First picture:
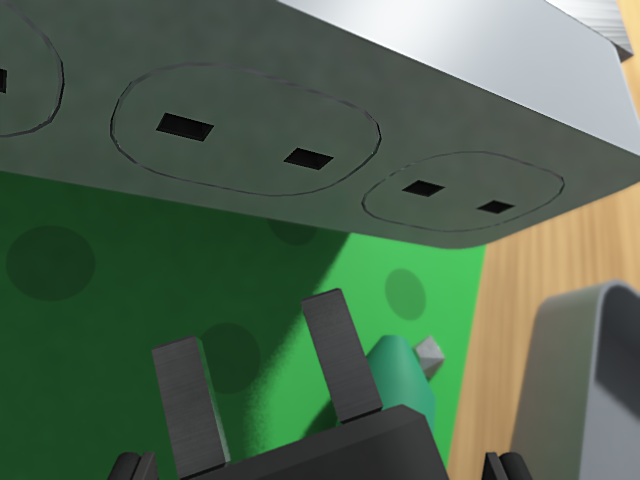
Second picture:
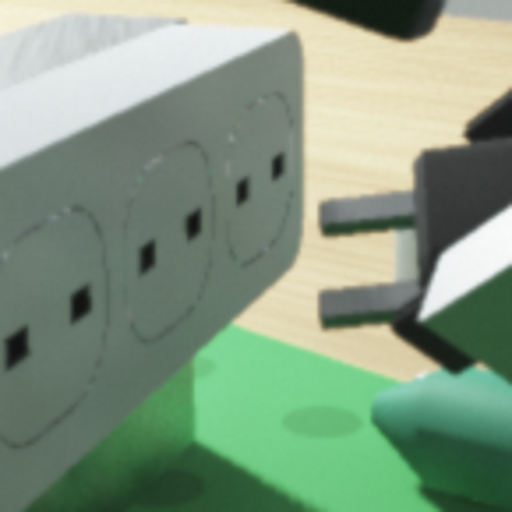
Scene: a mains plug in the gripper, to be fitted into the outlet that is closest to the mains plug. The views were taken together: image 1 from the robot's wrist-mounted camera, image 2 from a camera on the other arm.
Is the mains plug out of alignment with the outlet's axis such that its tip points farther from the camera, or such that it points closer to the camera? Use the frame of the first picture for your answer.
farther
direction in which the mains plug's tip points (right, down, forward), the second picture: [-0.98, 0.11, 0.18]
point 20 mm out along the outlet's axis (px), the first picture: (252, 260)
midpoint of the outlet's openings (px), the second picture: (171, 240)
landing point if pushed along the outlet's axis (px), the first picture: (248, 150)
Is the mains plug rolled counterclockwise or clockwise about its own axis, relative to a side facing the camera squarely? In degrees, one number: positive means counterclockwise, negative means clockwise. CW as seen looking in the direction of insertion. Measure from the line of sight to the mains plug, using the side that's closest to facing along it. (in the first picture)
+4
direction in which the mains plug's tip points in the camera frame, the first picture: [-0.32, -0.89, 0.34]
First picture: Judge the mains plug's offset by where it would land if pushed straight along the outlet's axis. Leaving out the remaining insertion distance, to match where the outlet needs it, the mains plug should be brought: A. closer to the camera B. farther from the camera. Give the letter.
A
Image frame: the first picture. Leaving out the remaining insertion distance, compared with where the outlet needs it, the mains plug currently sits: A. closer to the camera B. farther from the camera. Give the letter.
B
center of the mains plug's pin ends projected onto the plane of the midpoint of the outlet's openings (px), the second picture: (172, 249)
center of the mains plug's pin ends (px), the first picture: (249, 318)
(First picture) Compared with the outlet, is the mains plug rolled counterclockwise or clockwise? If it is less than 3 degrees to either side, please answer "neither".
counterclockwise
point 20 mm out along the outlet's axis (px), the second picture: (273, 250)
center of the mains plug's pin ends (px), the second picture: (319, 263)
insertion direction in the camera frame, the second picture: [-0.93, -0.09, 0.35]
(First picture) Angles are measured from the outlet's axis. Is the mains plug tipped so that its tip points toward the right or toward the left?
Its tip points toward the left.
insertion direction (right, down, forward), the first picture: [-0.06, -0.94, 0.35]
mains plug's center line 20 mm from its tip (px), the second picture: (431, 251)
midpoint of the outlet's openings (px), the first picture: (251, 144)
